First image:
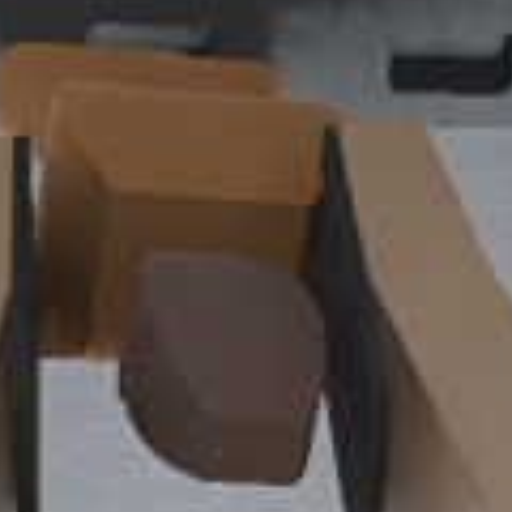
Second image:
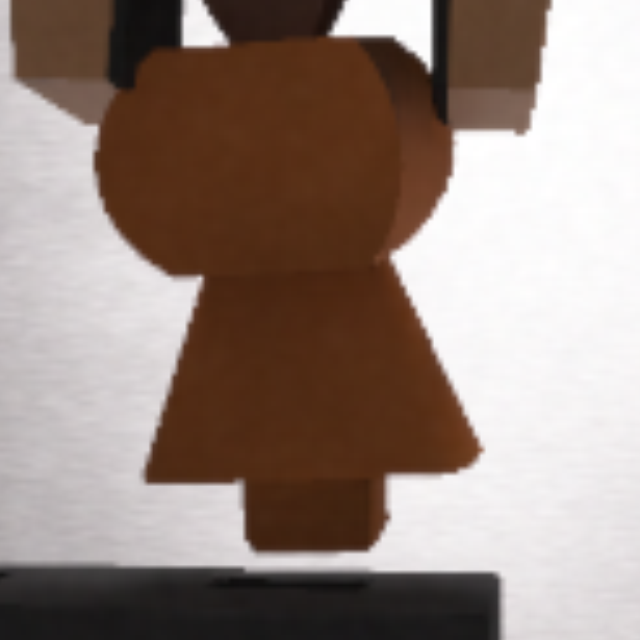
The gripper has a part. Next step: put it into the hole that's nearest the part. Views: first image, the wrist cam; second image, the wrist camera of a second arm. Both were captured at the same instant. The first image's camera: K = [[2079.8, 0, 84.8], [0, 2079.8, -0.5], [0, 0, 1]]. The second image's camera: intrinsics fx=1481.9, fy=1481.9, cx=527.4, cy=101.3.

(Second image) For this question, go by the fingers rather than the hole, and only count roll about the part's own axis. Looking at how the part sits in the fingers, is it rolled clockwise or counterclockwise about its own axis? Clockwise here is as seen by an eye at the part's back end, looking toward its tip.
Clockwise
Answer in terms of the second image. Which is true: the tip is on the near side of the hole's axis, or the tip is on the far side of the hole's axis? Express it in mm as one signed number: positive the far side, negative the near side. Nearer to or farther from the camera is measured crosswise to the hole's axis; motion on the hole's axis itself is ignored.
-0.7
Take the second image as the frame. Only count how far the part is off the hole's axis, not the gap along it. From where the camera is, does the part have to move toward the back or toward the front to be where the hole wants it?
back
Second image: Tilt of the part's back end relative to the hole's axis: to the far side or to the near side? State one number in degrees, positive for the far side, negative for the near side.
-11
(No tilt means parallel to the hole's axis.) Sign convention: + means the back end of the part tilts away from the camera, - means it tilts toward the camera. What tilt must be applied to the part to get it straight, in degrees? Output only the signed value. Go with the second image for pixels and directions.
+11
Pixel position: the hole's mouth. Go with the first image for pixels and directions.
(150, 57)
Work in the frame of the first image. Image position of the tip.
(128, 72)
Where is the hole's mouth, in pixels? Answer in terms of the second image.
(291, 581)
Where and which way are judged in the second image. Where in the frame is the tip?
(319, 543)
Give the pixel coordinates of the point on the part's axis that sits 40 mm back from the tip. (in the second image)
(280, 37)
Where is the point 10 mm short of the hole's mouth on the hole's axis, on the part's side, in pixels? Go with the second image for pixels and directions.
(296, 451)
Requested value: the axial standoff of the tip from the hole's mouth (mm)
3.0 mm
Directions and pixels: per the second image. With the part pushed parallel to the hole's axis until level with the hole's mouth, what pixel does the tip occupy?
(317, 583)
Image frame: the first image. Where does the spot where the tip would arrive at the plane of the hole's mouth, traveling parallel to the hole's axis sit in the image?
(127, 54)
